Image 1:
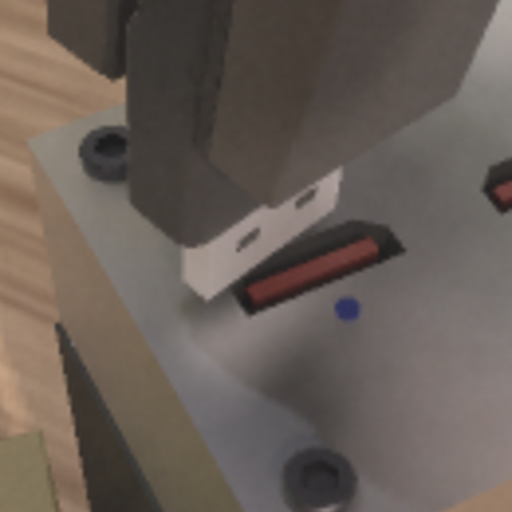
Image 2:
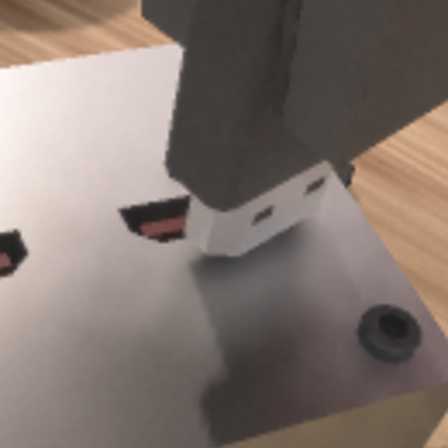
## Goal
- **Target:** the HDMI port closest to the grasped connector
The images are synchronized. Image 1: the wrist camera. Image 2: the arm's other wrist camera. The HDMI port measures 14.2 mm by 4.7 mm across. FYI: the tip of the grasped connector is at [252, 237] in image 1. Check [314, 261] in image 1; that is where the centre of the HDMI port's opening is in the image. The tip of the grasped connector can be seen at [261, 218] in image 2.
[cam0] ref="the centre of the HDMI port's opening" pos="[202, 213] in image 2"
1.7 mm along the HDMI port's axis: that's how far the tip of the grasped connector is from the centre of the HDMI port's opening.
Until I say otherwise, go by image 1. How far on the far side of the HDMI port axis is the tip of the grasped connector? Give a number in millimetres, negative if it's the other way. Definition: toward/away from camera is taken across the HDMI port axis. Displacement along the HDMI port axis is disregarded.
1
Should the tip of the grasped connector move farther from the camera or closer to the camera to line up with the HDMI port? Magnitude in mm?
1 mm closer
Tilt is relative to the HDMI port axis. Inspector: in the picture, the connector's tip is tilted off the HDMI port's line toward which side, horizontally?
Left
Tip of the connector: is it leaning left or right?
Left.
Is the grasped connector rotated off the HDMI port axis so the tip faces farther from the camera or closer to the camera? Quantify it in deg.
2 degrees closer
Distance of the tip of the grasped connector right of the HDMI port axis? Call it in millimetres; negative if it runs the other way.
-5
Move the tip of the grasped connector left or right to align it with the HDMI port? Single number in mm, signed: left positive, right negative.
-5
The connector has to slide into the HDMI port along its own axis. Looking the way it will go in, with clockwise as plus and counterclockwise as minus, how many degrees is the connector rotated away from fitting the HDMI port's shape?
-17°
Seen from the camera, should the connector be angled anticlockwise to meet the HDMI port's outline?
No
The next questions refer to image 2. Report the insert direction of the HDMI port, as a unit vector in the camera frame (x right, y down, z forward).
[-0.14, 0.52, 0.84]
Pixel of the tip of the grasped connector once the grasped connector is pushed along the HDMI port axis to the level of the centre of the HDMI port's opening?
[256, 231]
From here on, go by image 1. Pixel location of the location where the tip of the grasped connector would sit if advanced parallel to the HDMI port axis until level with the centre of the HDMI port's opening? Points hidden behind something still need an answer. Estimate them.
[251, 250]
